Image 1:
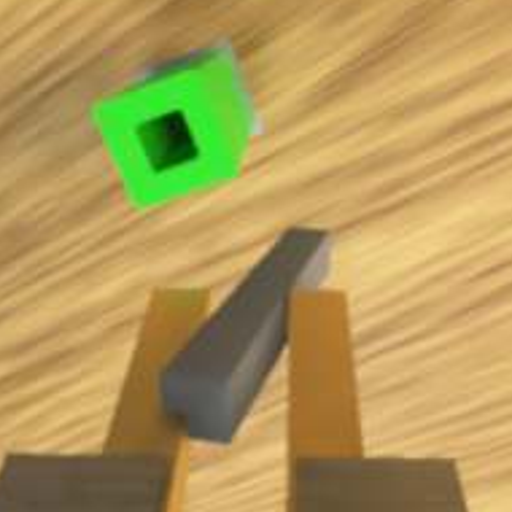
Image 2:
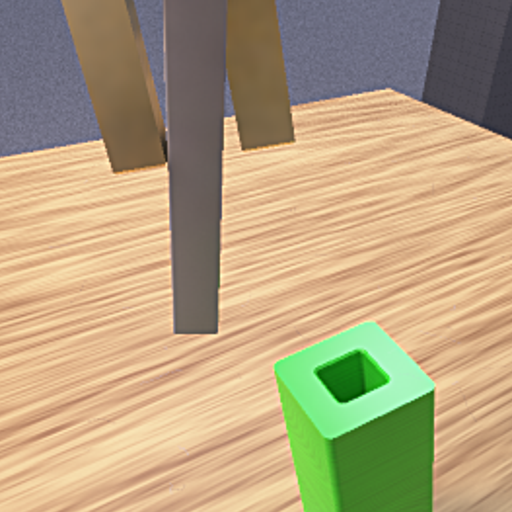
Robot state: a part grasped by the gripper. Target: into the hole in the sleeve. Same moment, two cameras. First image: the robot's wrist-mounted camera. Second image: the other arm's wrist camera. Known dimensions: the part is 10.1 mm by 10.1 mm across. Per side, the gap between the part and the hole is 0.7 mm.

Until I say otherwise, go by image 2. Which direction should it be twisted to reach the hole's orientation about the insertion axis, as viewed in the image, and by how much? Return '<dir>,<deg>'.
counterclockwise,21

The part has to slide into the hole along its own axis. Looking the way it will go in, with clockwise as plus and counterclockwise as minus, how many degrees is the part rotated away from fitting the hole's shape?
+21°

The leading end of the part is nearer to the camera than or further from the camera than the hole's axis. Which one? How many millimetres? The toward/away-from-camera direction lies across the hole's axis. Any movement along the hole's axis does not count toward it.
26 mm further
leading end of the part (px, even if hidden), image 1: (309, 248)
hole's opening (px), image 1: (166, 141)
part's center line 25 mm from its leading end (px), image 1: (283, 284)
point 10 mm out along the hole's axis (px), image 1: (158, 150)
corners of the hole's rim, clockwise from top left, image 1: (132, 126), (180, 108), (200, 156), (153, 173)
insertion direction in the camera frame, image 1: [0.00, -0.31, 0.95]
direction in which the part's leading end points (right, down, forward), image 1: [0.22, -0.28, 0.93]
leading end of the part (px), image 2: (195, 321)
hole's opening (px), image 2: (351, 375)
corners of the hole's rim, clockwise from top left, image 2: (313, 370), (361, 348), (390, 380), (340, 403)
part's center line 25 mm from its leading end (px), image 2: (195, 228)
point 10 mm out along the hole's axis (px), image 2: (347, 339)
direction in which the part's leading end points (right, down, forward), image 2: [-0.10, 0.70, 0.71]
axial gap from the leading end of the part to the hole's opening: 1 mm
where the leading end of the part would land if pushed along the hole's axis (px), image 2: (196, 325)
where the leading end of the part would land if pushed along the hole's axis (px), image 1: (309, 246)
